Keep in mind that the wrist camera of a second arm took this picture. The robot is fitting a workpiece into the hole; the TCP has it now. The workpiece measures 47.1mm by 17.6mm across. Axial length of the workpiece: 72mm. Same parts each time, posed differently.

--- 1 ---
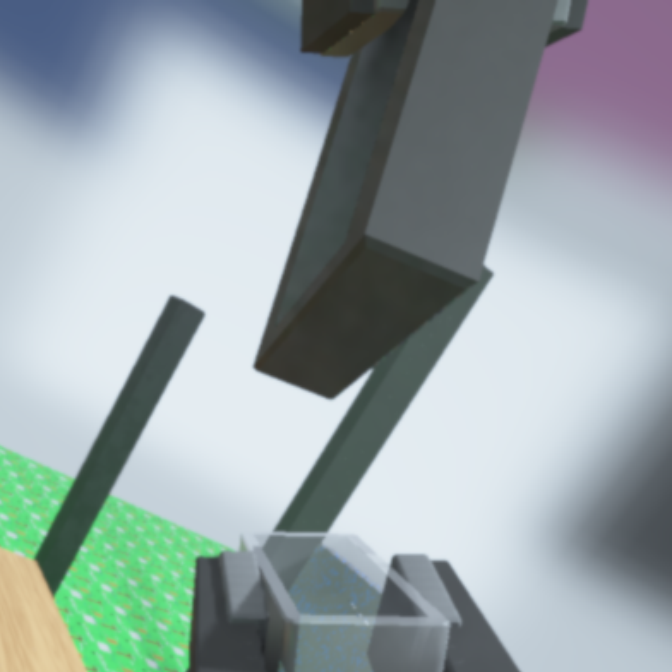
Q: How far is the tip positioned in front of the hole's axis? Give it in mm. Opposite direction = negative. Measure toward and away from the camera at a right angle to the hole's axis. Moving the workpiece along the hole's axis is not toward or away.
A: -6
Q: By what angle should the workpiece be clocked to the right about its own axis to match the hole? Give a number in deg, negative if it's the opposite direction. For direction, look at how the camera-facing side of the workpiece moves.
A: -6
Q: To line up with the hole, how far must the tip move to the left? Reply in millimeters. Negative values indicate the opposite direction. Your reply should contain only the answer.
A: -1

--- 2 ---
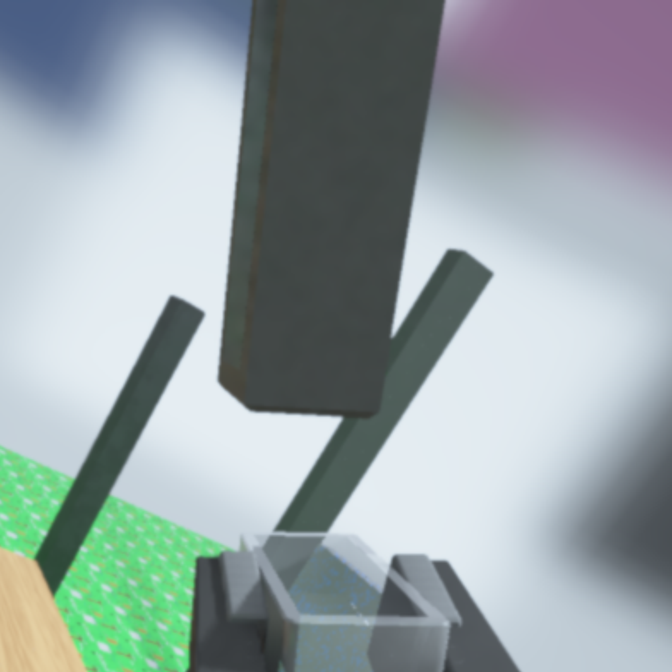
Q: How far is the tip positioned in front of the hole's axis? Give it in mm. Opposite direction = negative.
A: +7
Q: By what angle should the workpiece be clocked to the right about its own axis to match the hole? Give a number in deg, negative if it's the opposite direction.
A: +1
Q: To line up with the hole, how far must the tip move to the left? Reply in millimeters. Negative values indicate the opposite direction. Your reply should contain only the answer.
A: -10

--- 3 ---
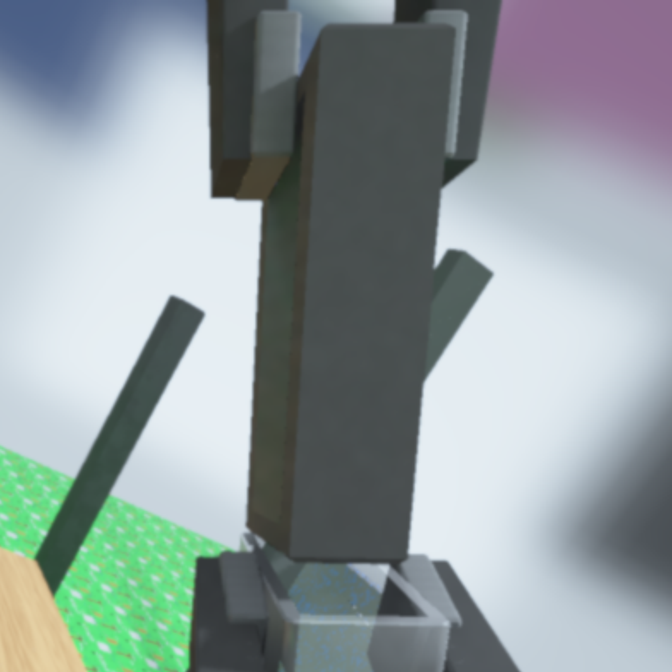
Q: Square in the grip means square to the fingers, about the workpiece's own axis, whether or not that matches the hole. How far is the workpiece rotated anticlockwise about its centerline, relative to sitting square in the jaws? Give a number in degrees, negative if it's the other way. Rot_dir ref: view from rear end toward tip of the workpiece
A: 0
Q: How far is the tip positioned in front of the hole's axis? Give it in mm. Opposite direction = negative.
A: -3
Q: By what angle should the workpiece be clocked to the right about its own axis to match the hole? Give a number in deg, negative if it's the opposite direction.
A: 0
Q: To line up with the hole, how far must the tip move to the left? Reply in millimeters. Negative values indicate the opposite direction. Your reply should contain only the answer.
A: -3
